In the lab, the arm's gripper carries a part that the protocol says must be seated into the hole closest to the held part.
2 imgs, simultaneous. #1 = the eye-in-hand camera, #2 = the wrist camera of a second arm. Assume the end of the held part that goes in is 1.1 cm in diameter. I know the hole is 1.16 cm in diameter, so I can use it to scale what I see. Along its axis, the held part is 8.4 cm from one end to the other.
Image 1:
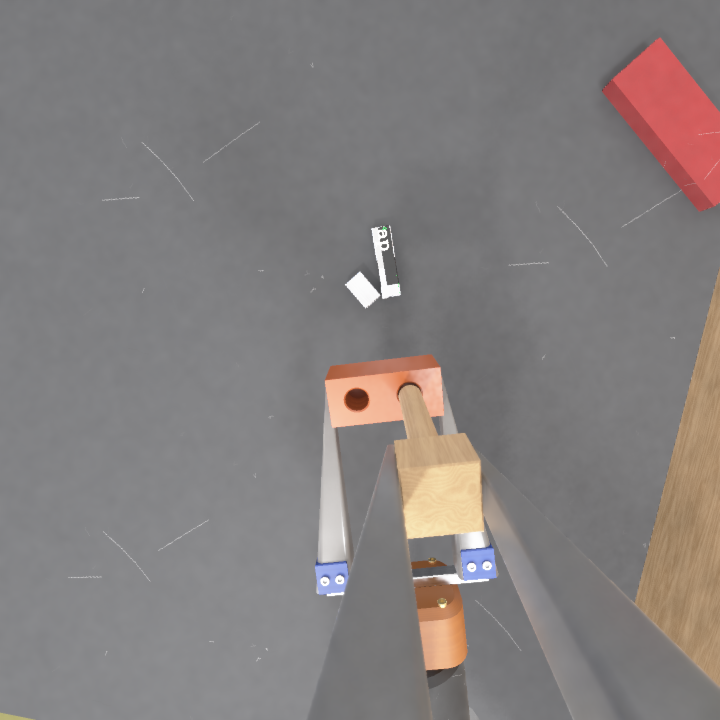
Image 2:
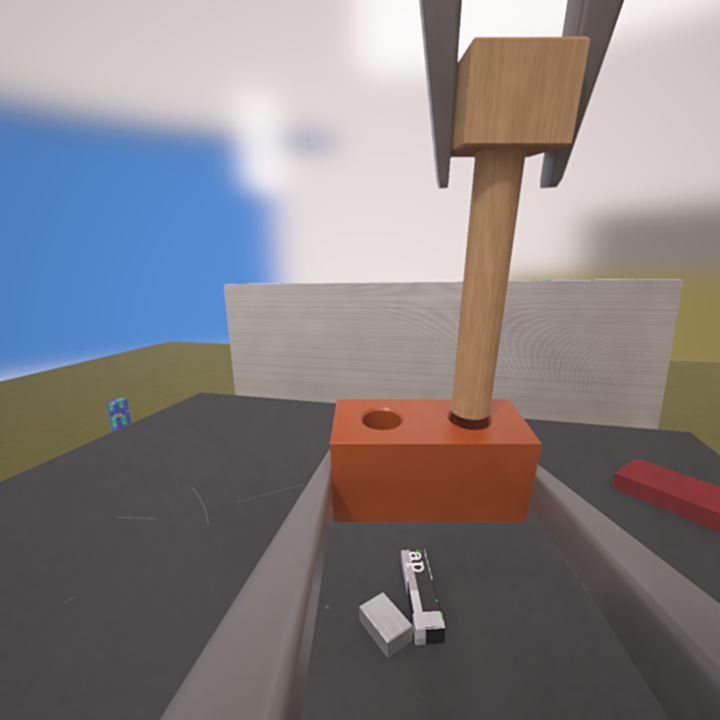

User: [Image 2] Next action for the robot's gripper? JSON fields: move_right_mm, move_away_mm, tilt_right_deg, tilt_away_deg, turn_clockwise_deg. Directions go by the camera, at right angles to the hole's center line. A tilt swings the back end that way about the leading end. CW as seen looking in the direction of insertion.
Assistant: {"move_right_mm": 0.1, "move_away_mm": -0.1, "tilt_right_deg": 0, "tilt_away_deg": 0, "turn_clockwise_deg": 0}
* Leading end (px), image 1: [410, 396]
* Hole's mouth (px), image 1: [409, 394]
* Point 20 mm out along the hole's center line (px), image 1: [414, 409]
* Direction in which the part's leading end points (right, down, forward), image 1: [0.00, -0.24, 0.97]
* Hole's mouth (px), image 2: [469, 418]
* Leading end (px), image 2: [470, 409]
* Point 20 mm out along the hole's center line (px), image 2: [477, 355]
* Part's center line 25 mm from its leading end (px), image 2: [479, 327]
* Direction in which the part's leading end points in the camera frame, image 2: [0.00, 0.92, 0.38]
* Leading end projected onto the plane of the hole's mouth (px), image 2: [469, 417]
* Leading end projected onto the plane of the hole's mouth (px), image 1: [409, 394]
